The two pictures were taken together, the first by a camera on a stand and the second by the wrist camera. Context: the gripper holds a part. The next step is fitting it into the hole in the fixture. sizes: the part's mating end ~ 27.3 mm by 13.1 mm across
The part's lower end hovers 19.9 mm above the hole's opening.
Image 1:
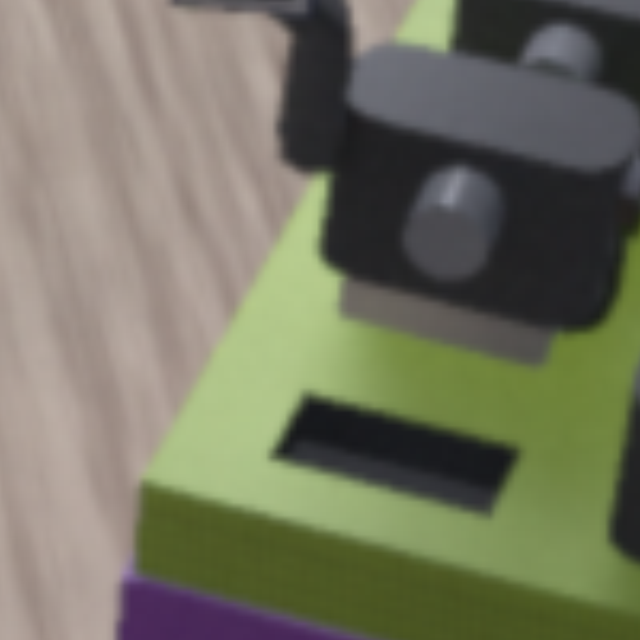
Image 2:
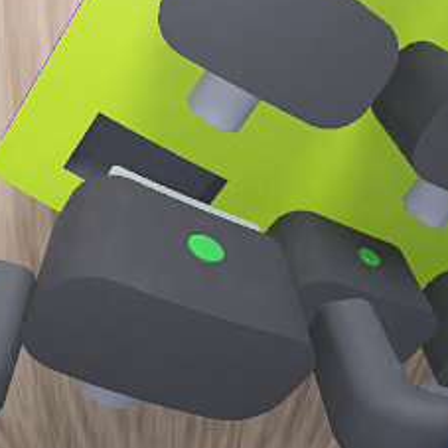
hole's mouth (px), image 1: (395, 453)
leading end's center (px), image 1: (450, 317)
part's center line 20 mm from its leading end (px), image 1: (476, 187)
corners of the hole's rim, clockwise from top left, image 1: (303, 390), (523, 447), (490, 518), (266, 458)
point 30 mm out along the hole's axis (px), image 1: (420, 266)
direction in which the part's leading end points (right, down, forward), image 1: [-0.06, 0.78, 0.62]
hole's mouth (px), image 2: (144, 176)
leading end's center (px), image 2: (168, 222)
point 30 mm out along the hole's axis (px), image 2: (129, 267)
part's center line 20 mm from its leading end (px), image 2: (170, 298)
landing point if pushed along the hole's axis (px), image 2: (173, 167)
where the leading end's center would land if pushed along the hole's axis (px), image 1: (433, 439)

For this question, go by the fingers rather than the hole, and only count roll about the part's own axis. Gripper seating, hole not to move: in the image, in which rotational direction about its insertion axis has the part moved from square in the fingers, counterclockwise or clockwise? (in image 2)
Clockwise

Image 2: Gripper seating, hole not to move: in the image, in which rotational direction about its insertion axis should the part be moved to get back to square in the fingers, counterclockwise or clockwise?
Counterclockwise

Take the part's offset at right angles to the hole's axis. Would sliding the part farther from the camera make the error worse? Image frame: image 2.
No

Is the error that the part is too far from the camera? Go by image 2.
No

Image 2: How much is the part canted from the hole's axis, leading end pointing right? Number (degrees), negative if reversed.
-3

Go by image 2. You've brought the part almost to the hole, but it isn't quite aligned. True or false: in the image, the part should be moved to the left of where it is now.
True

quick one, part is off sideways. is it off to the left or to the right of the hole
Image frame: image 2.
to the right

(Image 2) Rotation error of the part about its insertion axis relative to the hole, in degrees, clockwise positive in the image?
-2

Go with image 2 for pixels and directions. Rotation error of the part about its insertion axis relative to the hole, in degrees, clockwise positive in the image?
-2

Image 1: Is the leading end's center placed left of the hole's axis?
no

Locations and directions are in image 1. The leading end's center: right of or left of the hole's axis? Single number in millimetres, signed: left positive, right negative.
-5
